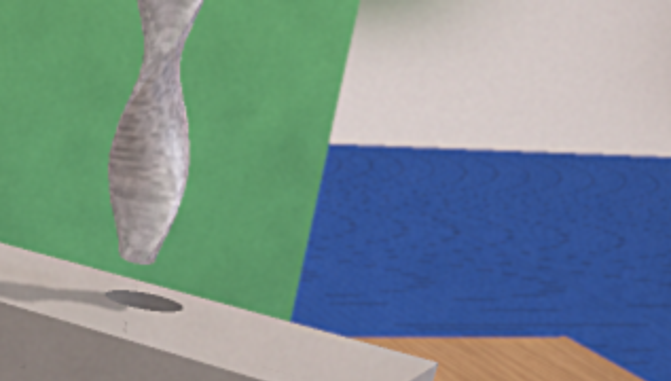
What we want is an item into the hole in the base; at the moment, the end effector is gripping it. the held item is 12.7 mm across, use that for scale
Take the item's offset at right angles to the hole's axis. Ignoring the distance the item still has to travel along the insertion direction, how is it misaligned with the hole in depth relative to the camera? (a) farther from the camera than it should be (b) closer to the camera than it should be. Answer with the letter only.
b
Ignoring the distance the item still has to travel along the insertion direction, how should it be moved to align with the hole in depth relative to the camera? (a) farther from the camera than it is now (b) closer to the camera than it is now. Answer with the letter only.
a
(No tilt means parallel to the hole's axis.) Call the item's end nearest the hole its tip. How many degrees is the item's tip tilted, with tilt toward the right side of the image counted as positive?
4°
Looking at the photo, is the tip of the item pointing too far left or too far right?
It's pointing too far right.
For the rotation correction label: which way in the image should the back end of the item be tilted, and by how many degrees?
Right, 4°
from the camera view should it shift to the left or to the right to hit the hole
to the right
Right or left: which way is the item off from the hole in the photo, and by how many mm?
Left, 3 mm
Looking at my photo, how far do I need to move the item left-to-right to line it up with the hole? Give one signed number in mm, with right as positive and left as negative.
+3 mm
